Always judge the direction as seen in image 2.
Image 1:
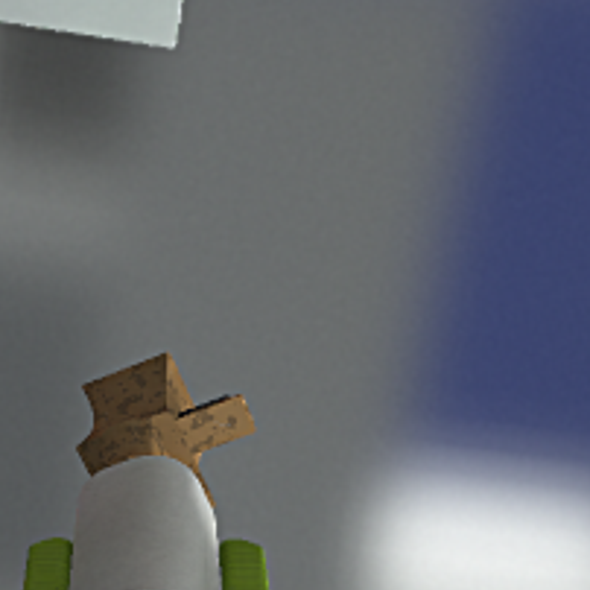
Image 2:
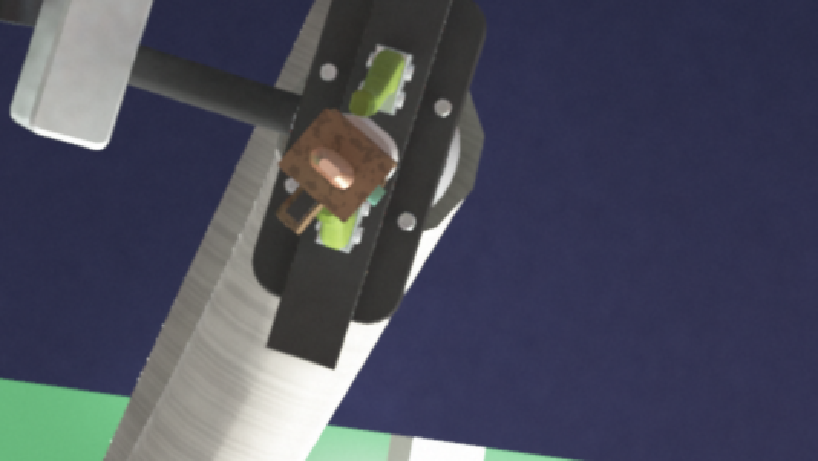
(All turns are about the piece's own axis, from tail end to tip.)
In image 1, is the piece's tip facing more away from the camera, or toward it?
Away
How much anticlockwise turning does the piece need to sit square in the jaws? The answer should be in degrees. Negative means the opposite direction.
24
